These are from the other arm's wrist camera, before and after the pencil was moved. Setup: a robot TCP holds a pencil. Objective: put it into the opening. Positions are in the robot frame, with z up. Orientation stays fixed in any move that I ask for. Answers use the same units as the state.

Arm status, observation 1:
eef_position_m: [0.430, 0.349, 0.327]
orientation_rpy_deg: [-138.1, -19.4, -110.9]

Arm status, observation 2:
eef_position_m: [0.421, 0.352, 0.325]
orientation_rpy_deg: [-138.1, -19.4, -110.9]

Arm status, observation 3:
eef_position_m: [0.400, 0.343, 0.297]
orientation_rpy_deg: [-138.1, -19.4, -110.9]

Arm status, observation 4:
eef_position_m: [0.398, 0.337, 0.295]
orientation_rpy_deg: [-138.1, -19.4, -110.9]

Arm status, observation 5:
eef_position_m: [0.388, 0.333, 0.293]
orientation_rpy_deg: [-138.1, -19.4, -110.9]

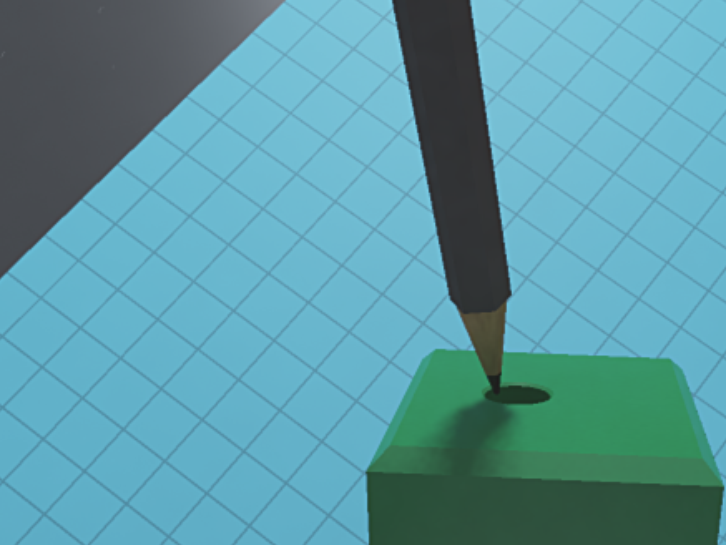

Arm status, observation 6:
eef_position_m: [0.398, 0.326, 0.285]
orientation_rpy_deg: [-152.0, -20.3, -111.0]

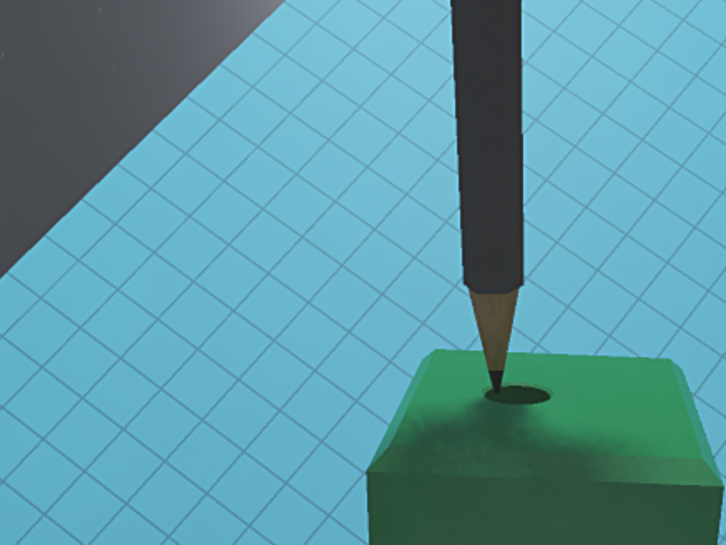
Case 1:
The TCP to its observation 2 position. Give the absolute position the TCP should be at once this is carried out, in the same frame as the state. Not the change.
[0.421, 0.352, 0.325]
